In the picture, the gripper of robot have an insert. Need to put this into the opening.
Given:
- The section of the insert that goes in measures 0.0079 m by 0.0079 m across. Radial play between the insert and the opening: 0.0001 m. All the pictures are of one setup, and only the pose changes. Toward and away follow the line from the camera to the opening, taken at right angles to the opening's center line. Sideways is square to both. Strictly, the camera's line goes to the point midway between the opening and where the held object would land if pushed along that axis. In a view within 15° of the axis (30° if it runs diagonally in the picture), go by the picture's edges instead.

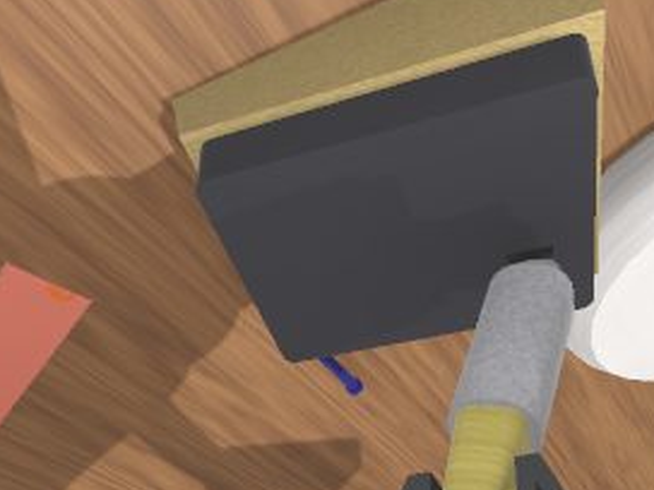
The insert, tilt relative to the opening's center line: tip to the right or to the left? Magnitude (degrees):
15.4 degrees right
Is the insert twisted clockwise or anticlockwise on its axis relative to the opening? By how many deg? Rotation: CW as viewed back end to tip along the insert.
0.6 degrees anticlockwise
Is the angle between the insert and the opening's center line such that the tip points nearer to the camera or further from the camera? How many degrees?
9.3 degrees further
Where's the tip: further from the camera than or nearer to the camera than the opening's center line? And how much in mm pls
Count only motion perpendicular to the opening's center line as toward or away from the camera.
2.4 mm nearer
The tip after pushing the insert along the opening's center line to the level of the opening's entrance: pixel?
(538, 254)

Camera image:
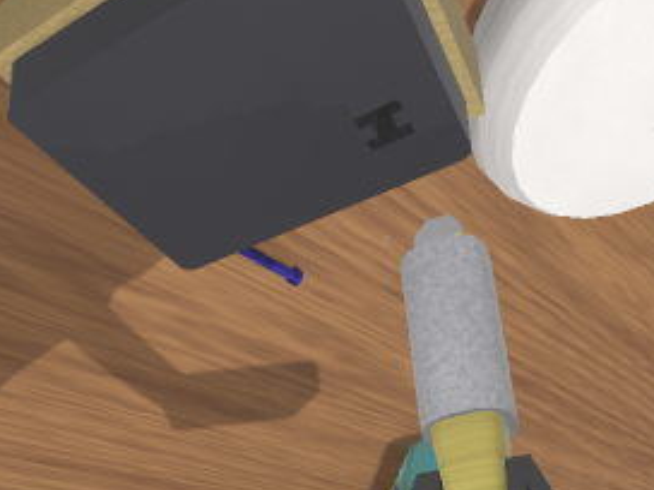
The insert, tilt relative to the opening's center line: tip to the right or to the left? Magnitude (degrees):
2.0 degrees left
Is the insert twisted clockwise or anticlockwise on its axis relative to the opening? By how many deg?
5.5 degrees clockwise
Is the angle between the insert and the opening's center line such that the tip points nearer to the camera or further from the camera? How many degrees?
0.0 degrees
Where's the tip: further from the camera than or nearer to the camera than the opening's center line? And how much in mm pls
8.5 mm further
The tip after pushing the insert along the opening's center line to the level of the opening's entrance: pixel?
(432, 154)

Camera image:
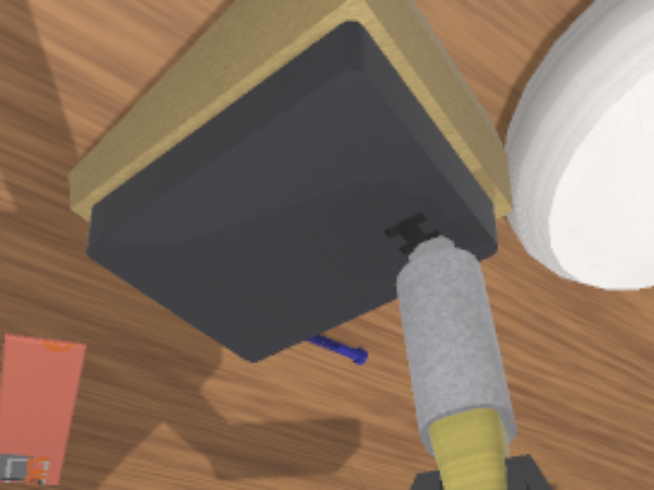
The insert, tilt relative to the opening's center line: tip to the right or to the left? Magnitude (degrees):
5.0 degrees left
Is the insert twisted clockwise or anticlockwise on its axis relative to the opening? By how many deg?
14.2 degrees clockwise
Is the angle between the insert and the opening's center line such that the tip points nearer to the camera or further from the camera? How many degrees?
3.0 degrees further
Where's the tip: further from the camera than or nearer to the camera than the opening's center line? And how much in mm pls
3.2 mm nearer
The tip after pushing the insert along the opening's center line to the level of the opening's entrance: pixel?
(431, 219)

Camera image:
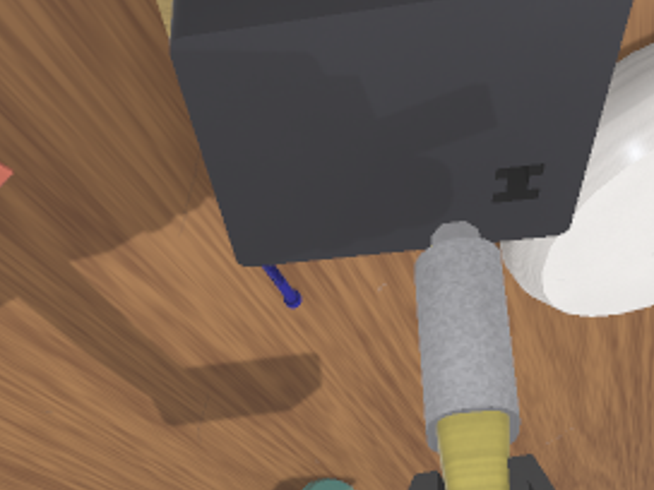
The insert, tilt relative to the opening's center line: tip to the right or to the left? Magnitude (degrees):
0.0 degrees
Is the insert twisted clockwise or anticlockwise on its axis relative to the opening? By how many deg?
3.6 degrees anticlockwise
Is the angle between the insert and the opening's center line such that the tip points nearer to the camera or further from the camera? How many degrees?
0.0 degrees
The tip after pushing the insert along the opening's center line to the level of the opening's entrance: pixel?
(449, 193)

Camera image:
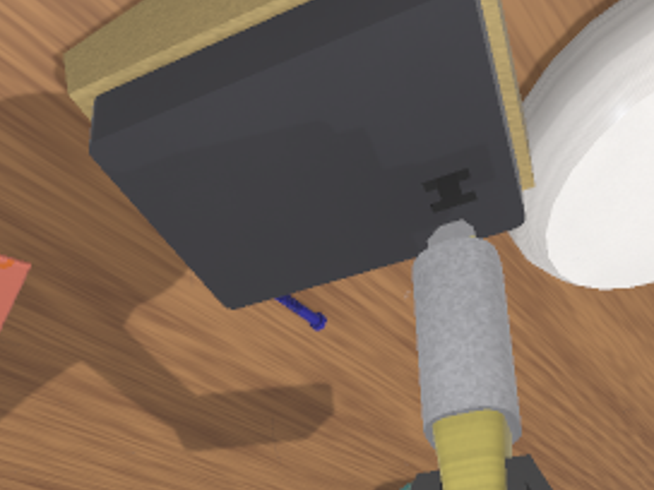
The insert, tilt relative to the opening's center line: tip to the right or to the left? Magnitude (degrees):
0.0 degrees
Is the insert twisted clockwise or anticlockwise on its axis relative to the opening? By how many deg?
0.0 degrees
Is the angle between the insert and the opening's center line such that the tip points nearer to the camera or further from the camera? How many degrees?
0.0 degrees
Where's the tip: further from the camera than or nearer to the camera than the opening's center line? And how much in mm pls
0.0 mm
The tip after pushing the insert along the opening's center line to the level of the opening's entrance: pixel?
(450, 191)

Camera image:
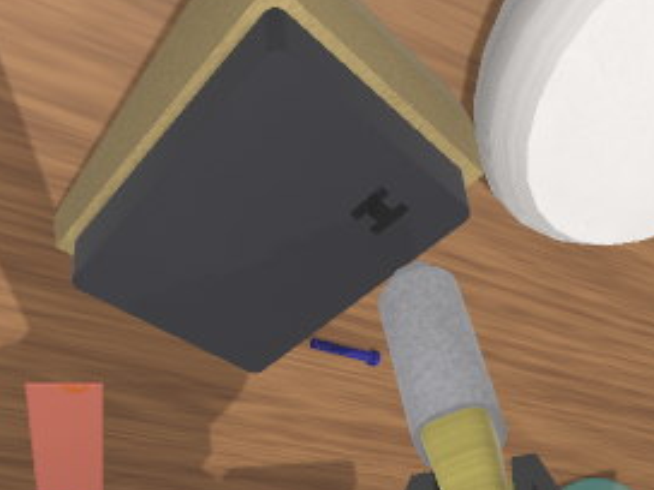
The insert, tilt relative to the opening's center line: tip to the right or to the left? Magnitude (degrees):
5.1 degrees left
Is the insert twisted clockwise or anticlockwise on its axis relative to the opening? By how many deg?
23.0 degrees clockwise
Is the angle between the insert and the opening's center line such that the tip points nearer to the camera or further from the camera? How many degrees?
5.7 degrees further
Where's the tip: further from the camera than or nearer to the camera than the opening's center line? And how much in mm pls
5.9 mm further
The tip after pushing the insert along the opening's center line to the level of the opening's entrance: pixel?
(404, 230)

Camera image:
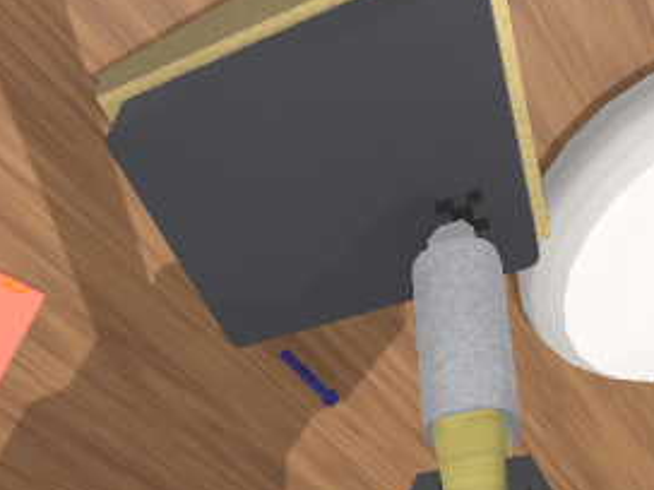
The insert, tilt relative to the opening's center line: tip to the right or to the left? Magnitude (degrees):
2.4 degrees left
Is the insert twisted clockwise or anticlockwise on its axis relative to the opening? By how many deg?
0.0 degrees
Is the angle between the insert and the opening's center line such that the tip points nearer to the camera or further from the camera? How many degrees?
15.9 degrees nearer
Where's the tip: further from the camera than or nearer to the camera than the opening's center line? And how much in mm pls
0.2 mm further
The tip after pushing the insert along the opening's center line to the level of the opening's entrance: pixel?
(453, 218)

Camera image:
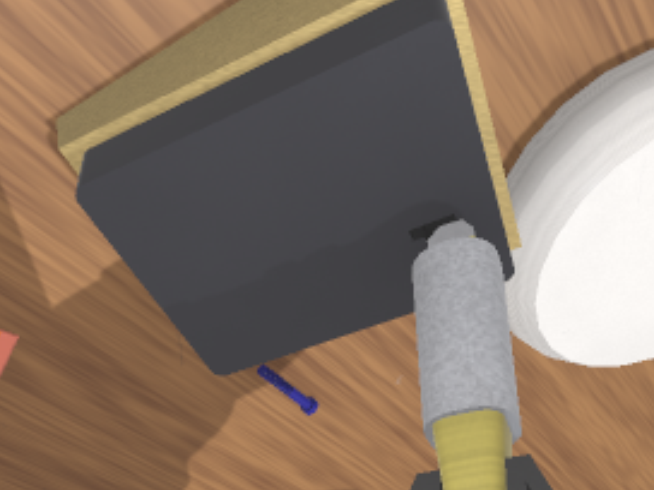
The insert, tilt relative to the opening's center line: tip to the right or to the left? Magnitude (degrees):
3.9 degrees right
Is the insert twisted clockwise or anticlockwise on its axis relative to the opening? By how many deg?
0.0 degrees
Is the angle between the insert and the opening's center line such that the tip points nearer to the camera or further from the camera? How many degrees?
11.0 degrees nearer
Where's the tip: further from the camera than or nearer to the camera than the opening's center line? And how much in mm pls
1.7 mm nearer
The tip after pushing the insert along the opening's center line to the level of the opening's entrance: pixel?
(453, 227)
